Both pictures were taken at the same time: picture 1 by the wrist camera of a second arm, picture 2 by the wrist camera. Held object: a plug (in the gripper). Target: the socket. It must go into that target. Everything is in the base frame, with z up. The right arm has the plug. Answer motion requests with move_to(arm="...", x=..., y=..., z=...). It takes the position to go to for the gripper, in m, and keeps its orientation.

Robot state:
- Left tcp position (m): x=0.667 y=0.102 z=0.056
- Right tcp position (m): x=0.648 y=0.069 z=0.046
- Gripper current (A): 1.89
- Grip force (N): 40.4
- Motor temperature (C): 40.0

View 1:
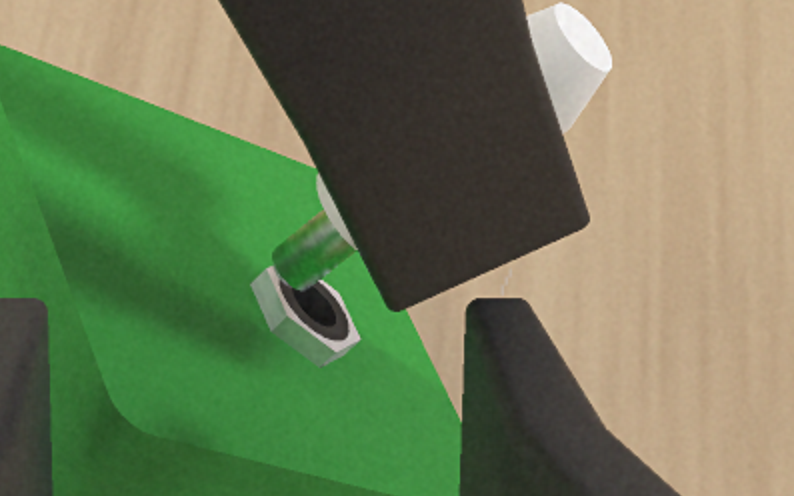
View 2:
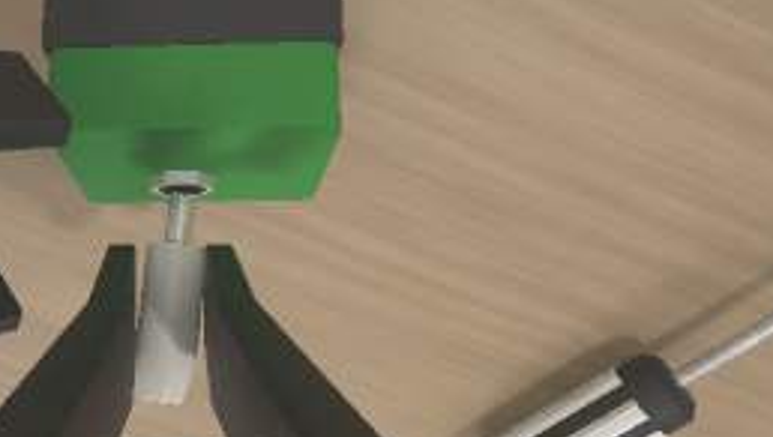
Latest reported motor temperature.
40.0 C
